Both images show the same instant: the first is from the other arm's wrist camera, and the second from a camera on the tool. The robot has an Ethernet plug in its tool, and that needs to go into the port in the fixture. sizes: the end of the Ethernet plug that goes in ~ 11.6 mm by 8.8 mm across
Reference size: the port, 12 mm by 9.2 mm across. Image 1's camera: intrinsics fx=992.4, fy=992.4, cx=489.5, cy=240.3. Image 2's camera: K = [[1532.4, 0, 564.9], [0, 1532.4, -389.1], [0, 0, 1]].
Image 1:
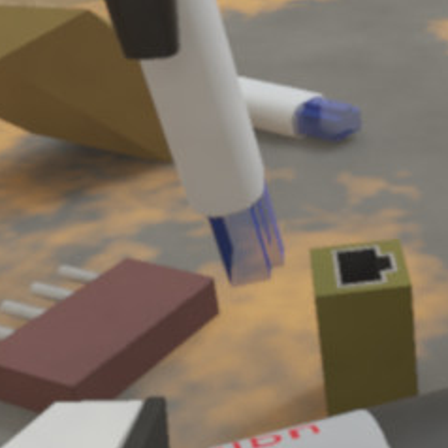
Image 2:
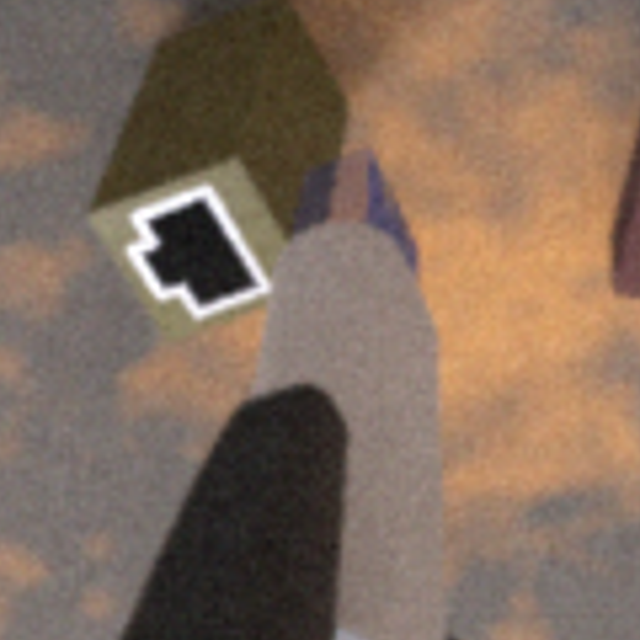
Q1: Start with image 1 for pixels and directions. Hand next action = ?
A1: Swing the Ethernet plug's tail end 7° right and 5° away from the camera, pivoting on its leading end. Twist it 2° counterclockwise, as seen from its tail end. Move the Ethernet plug 17.7 mm right. Then guide it straight in.
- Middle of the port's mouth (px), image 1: [358, 266]
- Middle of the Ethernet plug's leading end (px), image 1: [252, 264]
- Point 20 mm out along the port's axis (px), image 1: [349, 159]
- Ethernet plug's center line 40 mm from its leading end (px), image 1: [182, 42]
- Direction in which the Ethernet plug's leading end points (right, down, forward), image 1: [0.12, 0.82, 0.57]
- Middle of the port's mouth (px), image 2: [202, 252]
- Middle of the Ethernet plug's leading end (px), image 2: [362, 208]
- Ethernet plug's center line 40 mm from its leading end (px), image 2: [341, 538]
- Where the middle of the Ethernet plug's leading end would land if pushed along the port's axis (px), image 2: [365, 189]
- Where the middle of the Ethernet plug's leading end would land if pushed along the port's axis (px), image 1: [254, 278]
